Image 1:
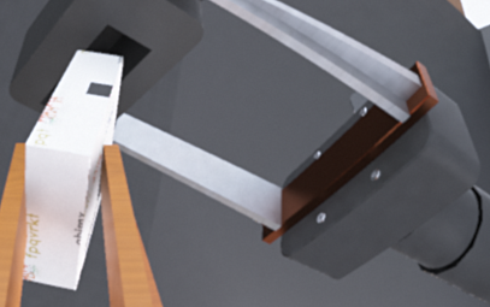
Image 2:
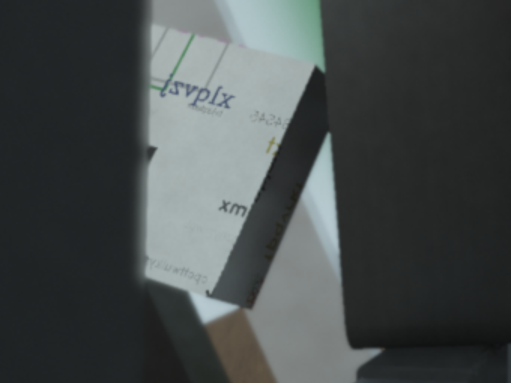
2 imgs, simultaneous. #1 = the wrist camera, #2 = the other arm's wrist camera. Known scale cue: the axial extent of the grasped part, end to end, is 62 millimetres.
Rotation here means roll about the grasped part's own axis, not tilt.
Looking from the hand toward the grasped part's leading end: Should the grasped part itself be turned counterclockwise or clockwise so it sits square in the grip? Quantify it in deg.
3 deg counterclockwise

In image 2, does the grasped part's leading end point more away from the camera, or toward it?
toward

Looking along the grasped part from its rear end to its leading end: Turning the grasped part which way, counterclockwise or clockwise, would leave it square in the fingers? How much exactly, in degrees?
3 deg counterclockwise
